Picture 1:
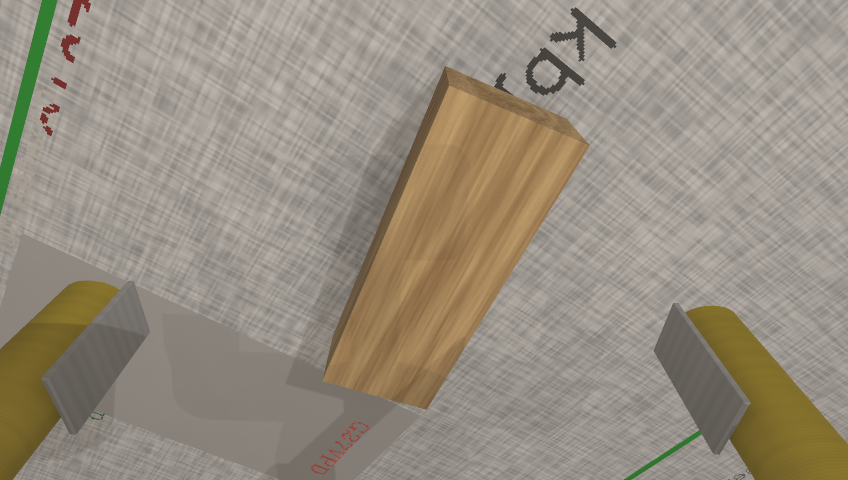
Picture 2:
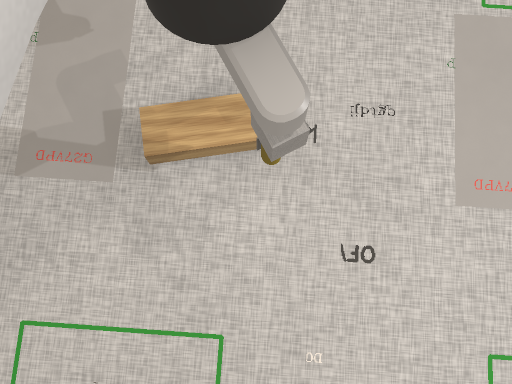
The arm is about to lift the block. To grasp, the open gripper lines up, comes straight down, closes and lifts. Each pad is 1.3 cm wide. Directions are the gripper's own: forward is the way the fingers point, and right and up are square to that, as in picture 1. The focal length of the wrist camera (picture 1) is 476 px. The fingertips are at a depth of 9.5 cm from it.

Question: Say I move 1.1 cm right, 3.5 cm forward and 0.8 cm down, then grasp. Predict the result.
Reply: The fingers miss it, and close on air.
